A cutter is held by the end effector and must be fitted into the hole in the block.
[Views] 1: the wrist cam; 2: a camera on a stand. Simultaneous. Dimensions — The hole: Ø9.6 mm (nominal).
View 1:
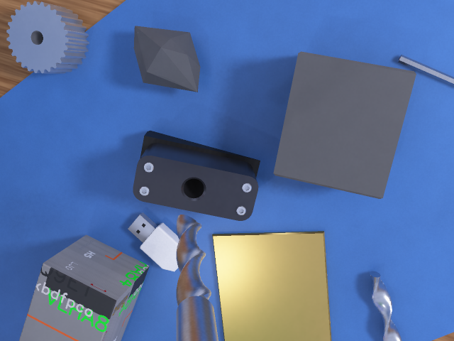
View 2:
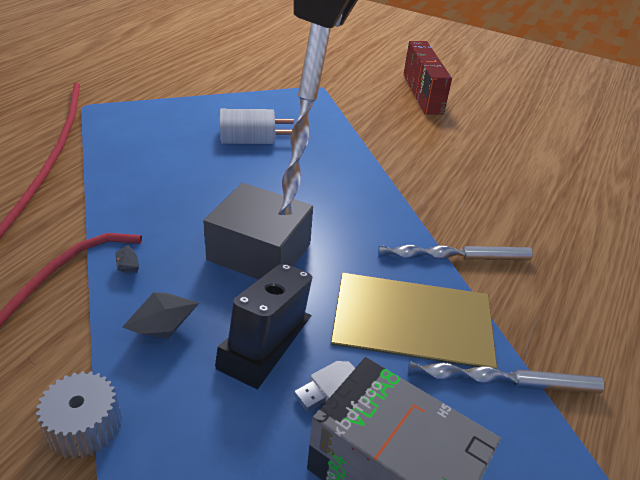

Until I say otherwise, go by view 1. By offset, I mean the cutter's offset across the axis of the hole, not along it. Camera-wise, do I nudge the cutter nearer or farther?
farther

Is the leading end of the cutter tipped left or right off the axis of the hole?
Left
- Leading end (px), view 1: (188,222)
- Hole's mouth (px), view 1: (193,189)
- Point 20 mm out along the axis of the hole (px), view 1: (191,203)
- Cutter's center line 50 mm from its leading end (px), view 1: (193,292)
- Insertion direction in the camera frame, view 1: [-0.03, -0.26, 0.96]
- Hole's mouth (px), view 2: (274,288)
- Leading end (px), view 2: (285,213)
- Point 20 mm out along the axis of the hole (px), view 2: (280,257)
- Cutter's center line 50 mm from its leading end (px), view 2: (303,117)
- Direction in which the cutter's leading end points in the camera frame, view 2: [-0.20, 0.91, 0.36]
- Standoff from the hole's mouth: 45.1 mm
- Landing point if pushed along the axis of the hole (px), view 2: (272,288)
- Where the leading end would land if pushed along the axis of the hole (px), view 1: (193,185)

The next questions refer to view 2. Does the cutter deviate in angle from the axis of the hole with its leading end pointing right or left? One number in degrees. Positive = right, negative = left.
-1
